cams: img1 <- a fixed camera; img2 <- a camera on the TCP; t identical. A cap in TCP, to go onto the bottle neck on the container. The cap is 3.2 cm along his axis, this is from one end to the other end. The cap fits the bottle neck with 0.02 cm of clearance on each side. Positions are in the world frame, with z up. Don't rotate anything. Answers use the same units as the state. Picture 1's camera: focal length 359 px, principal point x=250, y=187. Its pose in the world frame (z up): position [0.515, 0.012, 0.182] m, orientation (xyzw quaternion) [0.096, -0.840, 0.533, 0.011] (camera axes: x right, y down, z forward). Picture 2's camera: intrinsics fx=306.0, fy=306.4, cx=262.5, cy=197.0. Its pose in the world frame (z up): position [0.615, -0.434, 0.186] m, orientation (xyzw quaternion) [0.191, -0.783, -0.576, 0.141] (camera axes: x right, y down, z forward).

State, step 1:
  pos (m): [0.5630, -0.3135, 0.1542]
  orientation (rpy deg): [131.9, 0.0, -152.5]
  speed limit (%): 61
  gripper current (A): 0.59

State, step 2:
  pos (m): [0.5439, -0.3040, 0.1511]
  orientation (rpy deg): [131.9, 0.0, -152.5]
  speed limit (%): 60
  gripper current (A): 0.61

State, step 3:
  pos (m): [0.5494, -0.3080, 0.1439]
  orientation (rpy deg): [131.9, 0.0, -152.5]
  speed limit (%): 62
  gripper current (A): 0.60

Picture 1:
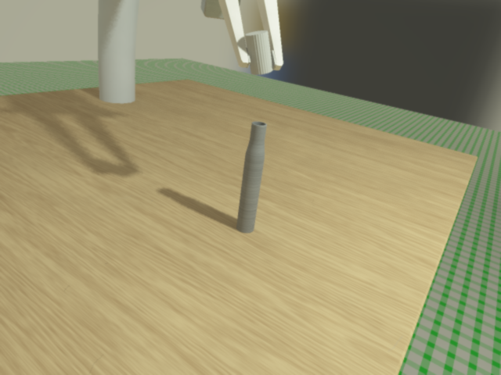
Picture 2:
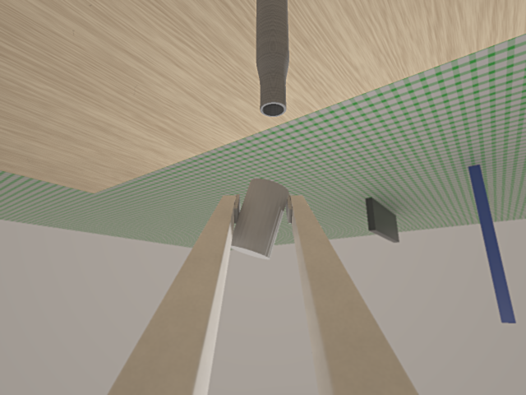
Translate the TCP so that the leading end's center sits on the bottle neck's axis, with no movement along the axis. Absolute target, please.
[0.5451, -0.3045, 0.1439]
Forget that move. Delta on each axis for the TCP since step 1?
[-0.0136, 0.0055, -0.0103]
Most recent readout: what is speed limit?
62%
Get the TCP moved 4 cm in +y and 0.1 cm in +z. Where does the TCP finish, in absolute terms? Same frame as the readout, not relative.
[0.5494, -0.2680, 0.1449]
